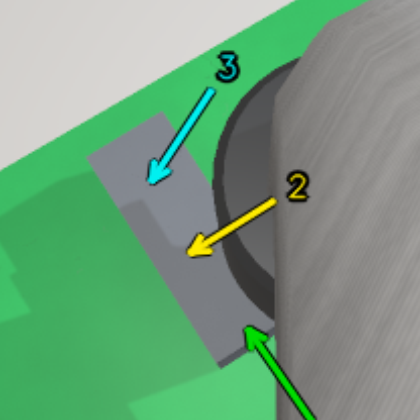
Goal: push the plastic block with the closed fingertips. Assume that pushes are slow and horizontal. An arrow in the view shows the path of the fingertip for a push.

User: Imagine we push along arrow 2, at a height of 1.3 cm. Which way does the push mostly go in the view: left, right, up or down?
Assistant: left

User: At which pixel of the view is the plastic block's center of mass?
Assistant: (193, 246)

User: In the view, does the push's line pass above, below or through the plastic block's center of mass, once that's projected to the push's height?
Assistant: Through it

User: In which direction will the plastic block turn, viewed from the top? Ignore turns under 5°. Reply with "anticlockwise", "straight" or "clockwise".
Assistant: straight
